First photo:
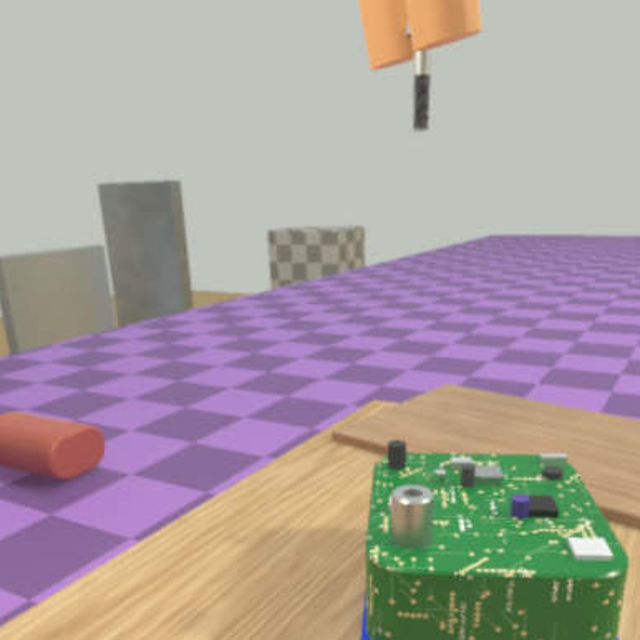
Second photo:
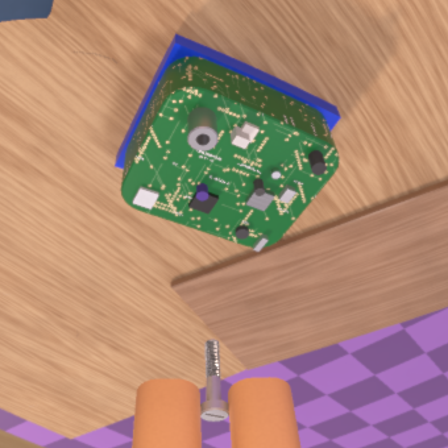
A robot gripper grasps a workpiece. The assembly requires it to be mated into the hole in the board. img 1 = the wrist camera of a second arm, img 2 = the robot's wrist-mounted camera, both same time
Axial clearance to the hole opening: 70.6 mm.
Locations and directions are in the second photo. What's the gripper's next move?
It's lined up and straight, so push it straight in.
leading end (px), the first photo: [420, 130]
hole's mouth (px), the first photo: [412, 493]
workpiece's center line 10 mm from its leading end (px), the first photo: [422, 65]
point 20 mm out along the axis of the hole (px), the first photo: [414, 404]
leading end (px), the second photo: [211, 342]
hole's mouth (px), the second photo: [203, 139]
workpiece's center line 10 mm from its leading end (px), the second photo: [213, 385]
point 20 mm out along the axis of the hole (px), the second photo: [205, 182]
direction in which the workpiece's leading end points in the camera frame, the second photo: [0.00, -0.77, 0.64]
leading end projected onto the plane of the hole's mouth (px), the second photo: [203, 140]
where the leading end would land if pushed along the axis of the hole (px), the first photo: [413, 492]
